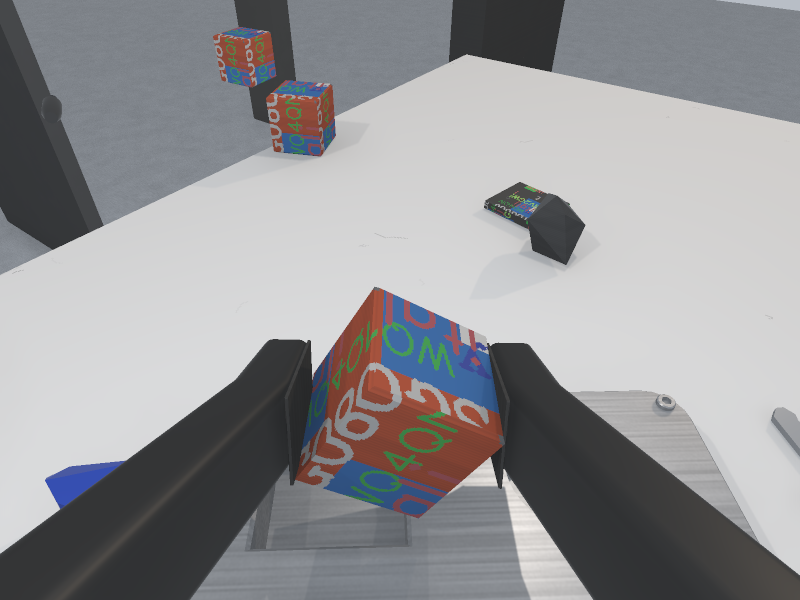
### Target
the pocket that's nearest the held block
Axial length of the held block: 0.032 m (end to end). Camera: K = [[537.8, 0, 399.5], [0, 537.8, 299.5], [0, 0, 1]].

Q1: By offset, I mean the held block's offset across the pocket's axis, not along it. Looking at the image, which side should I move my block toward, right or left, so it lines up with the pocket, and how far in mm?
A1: Left, 7.1 mm
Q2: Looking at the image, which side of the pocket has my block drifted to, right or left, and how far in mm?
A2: Right, 7.1 mm
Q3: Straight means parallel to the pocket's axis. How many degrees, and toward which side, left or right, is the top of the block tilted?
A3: 30 degrees, right
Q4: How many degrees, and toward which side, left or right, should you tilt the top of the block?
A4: 30 degrees, left
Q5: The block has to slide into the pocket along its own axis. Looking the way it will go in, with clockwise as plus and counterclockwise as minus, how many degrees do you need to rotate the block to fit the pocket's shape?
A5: -3°
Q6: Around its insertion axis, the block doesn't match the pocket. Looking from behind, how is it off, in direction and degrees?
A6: Clockwise by 3°
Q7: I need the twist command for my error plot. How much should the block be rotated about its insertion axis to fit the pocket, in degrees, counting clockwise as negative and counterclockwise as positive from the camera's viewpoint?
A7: 3°
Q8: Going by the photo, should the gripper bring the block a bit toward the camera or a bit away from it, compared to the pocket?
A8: A bit away from the camera, 2.3 mm.
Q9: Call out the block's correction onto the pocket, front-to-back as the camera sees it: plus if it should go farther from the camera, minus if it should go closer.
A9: +2.3 mm
